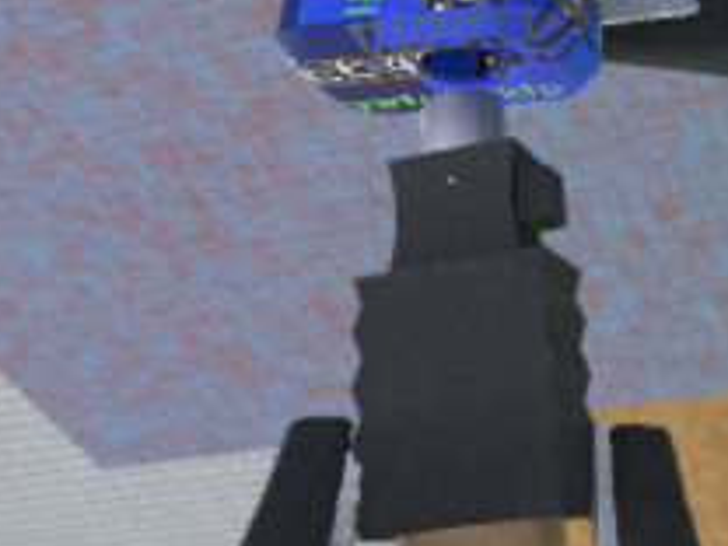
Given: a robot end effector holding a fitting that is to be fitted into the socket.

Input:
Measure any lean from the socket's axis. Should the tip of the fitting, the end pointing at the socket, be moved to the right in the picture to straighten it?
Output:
Yes
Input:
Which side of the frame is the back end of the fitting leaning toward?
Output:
Right
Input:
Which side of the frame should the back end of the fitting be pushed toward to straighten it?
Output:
Left
